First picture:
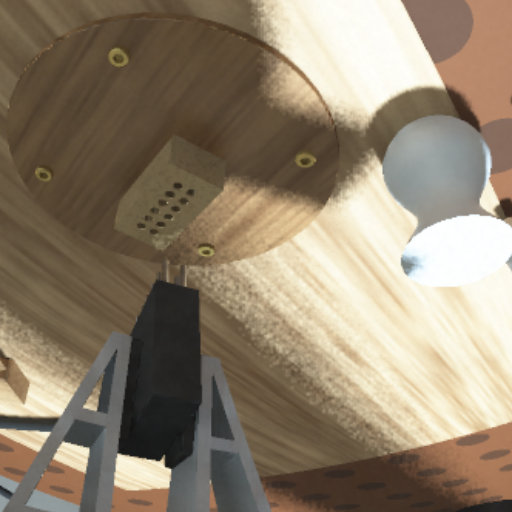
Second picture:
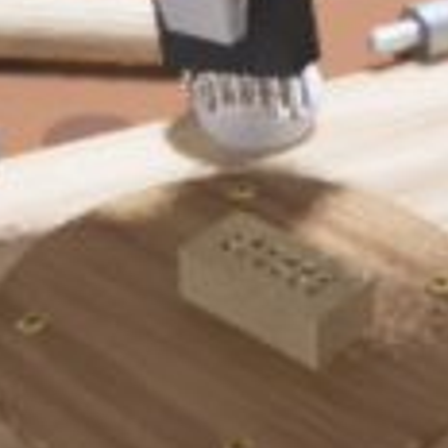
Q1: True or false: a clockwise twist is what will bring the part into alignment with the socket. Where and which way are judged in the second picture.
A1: True

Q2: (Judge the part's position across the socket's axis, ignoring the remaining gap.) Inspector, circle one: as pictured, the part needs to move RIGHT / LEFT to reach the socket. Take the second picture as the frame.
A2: Right

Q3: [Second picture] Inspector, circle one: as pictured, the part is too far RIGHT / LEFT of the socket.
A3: Left

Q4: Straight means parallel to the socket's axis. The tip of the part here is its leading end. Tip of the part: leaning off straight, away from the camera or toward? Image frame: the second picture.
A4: Toward

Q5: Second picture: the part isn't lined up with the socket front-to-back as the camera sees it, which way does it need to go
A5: forward, toward the camera

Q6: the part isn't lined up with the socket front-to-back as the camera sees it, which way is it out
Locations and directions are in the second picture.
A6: back, away from the camera

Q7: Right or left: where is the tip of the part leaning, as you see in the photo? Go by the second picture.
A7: right

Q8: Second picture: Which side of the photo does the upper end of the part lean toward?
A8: The left.
